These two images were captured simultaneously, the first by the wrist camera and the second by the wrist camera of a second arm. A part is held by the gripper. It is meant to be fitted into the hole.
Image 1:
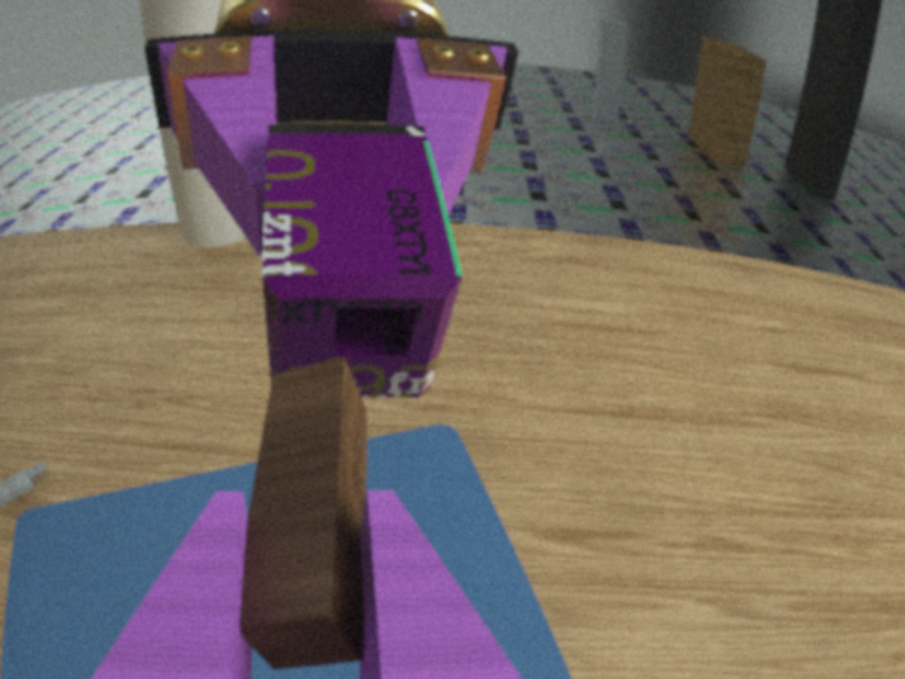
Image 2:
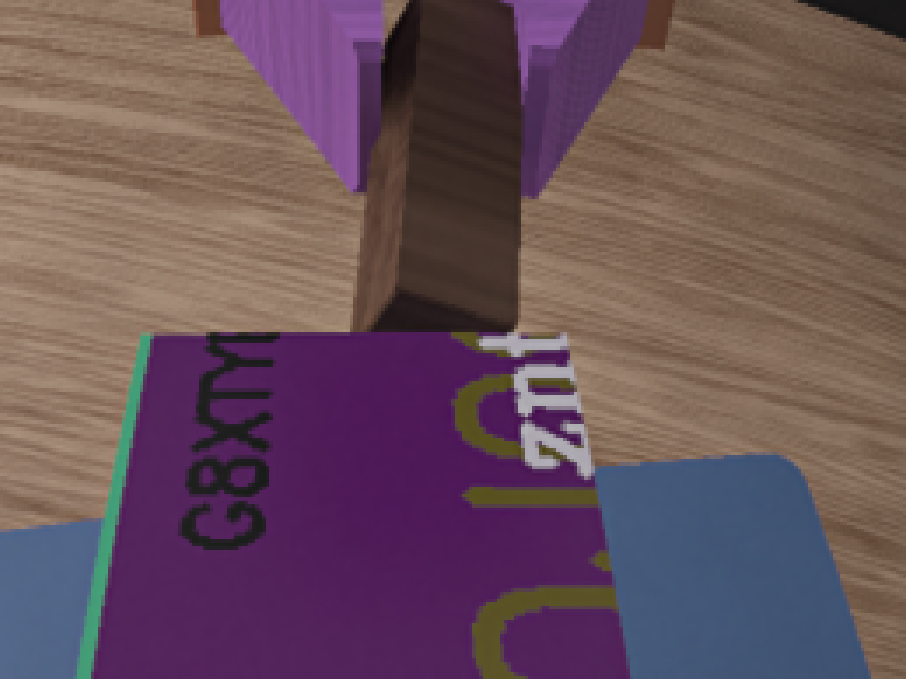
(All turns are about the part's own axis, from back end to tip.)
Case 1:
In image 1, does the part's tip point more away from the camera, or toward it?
Away
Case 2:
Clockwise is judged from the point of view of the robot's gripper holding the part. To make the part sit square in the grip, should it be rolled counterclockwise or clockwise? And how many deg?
21° clockwise
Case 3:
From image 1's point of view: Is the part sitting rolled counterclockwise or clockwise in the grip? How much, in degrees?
21° counterclockwise
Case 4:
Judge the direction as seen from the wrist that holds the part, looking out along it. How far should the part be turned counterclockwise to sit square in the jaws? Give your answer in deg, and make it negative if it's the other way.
-21
